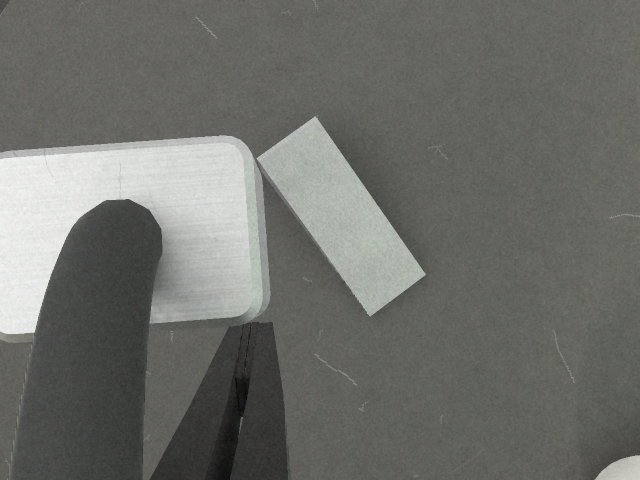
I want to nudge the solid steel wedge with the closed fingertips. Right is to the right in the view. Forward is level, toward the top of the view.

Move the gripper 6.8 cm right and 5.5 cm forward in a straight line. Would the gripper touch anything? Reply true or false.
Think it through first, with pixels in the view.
Path of the gripper's tip: (253, 339) to (465, 169)
Height above the table: 12.8 cm to 12.8 cm
Nothing is in the way.
Answer: false
